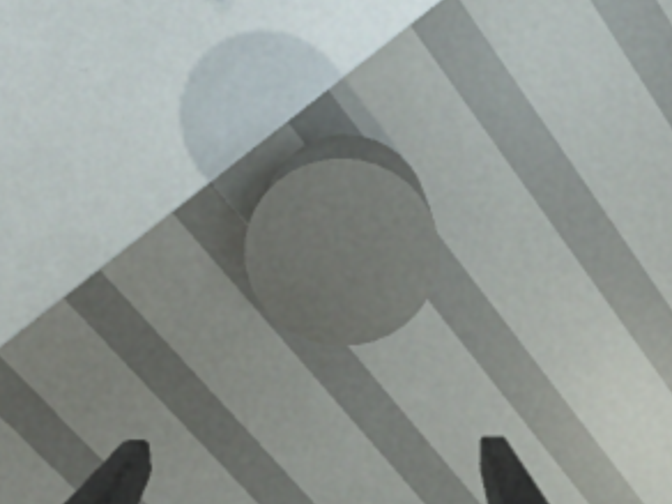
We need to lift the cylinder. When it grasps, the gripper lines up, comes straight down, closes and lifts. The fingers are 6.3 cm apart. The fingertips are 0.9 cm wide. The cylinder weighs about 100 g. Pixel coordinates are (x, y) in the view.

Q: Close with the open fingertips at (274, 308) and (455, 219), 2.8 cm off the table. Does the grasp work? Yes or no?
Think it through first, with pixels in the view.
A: Way in: clear.
The fingers overlap it by 2.0 cm from their tips.
Width at the pads: 5.3 cm
Once gripped, the pads press on it about 10° from head-on.
Weight: about 100 g
Center of mass: (344, 233), 1.0 cm horizontally from the middle of where it's gripped
The pads can hold that.
Answer: Yes
